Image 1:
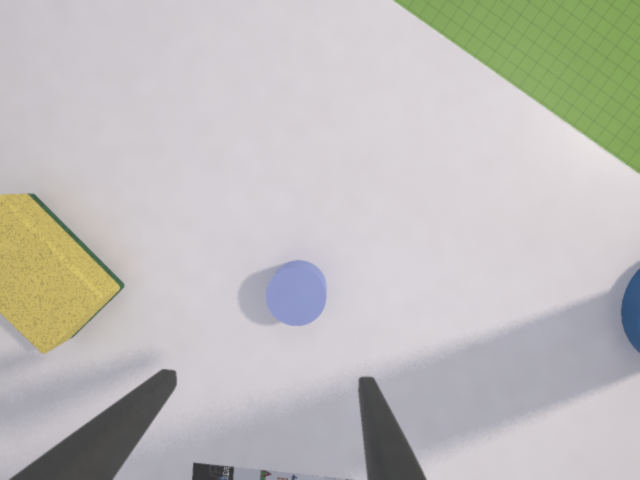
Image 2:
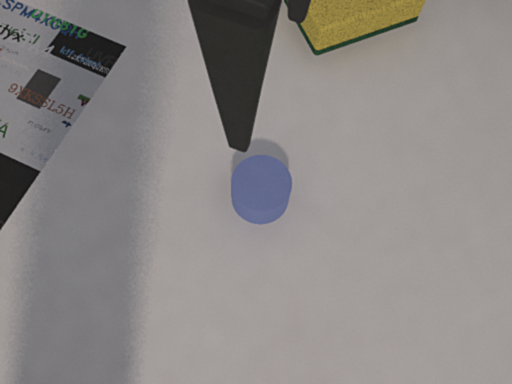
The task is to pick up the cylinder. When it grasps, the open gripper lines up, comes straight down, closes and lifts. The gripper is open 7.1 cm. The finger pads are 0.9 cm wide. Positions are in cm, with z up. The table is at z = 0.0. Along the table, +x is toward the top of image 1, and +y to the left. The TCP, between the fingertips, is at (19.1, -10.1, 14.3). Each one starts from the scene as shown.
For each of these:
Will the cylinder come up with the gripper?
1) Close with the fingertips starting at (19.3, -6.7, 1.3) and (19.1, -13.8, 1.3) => Yes
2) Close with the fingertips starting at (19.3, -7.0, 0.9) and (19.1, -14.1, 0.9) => Yes
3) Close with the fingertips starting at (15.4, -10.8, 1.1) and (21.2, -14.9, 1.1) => No
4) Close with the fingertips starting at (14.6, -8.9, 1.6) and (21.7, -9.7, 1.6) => Yes
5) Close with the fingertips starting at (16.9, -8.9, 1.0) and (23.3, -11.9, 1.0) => Yes
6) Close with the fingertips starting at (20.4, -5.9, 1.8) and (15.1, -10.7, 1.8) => No
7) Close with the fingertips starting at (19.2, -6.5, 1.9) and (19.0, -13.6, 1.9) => Yes
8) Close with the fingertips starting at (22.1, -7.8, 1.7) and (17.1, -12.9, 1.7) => Yes
